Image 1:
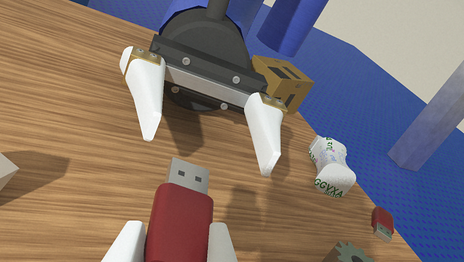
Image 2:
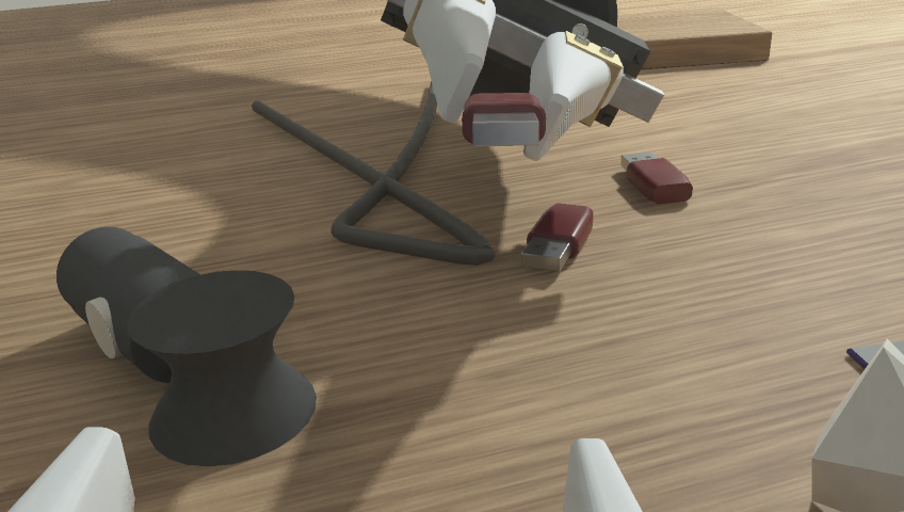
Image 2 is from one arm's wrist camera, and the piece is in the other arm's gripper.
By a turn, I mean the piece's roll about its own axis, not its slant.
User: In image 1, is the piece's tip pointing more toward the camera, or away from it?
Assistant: Away

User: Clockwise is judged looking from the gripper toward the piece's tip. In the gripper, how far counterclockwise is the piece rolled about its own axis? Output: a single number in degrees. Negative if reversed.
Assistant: -25.3

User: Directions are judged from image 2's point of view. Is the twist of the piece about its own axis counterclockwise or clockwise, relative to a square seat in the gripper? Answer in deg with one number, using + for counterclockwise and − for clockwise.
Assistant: 25.3

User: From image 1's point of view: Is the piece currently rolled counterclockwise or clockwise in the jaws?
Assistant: Clockwise
